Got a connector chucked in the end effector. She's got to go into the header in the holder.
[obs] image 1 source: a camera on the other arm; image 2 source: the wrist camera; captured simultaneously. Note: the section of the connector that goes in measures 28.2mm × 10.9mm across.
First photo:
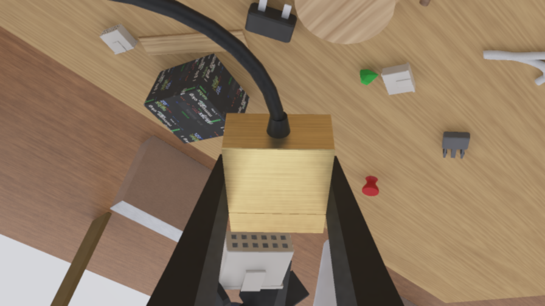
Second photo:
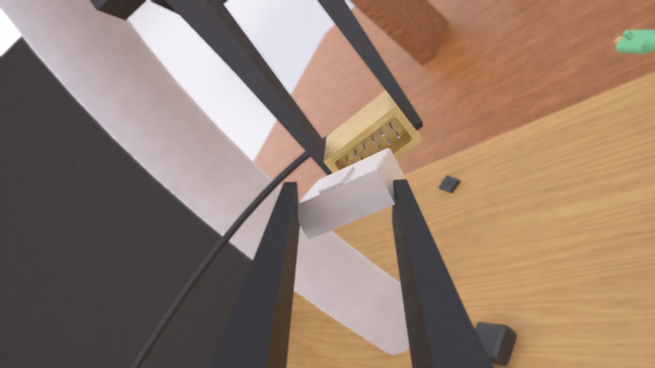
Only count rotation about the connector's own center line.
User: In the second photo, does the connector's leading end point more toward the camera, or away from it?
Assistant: away
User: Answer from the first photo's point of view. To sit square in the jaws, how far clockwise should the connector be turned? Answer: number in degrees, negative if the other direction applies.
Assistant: -28
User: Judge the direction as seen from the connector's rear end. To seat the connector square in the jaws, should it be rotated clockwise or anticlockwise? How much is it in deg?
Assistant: 28 degrees clockwise
